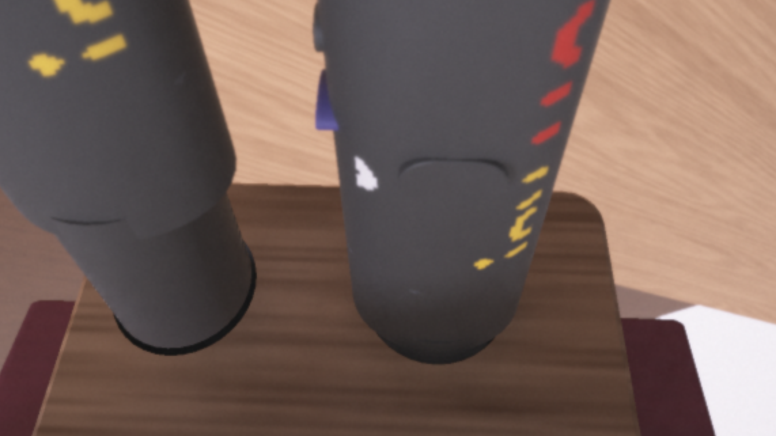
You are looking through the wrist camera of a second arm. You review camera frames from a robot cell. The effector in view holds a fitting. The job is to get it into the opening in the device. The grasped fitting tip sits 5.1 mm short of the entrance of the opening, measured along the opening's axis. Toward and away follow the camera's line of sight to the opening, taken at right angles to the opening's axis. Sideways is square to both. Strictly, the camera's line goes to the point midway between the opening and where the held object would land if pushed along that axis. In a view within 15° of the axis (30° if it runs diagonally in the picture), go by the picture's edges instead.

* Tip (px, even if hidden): (184, 283)
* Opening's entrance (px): (184, 284)
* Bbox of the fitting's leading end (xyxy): [120, 226, 249, 346]
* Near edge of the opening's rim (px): (215, 342)
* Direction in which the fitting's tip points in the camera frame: [0.01, 0.64, 0.77]
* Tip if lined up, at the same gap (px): (173, 262)
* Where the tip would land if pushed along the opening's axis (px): (196, 304)

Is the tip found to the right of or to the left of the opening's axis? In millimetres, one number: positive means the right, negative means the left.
0

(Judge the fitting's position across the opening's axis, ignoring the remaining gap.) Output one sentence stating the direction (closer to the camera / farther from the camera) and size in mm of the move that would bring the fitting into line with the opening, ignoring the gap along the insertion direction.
Move it 3 mm farther from the camera.

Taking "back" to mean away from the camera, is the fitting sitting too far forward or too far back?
too far forward
